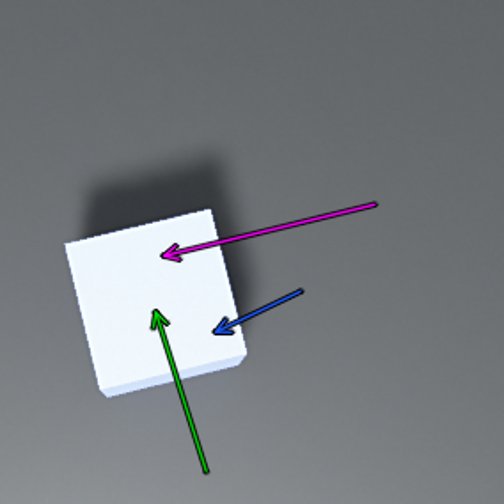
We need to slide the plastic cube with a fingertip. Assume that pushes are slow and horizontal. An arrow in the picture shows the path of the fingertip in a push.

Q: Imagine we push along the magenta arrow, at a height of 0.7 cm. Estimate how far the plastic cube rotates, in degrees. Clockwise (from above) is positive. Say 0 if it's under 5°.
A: -47
